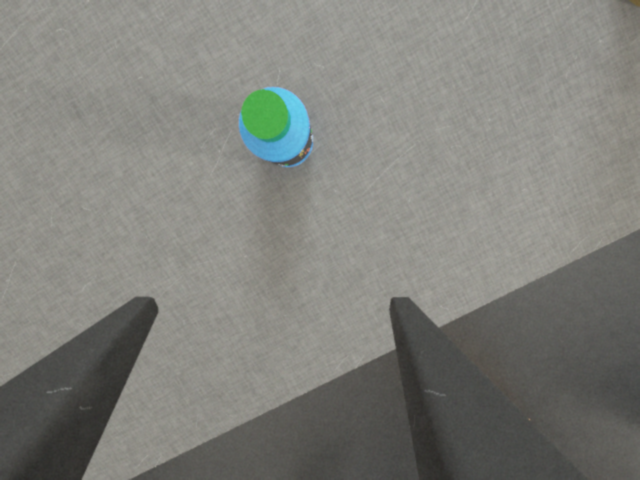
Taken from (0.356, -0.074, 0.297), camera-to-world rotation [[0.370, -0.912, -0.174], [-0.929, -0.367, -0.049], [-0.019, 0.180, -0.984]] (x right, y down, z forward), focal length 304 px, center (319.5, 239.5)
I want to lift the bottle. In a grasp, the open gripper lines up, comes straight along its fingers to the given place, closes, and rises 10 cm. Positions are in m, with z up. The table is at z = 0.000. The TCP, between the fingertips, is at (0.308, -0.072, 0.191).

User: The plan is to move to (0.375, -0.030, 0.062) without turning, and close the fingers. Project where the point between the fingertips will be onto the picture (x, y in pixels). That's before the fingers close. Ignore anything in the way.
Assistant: (280, 136)

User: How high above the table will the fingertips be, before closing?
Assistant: 0.062 m

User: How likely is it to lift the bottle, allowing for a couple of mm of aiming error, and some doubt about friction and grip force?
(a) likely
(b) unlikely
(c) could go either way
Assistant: a

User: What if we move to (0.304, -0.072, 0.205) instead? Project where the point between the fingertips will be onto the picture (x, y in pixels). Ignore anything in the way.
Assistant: (260, 331)

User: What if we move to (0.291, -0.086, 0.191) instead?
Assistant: (292, 356)
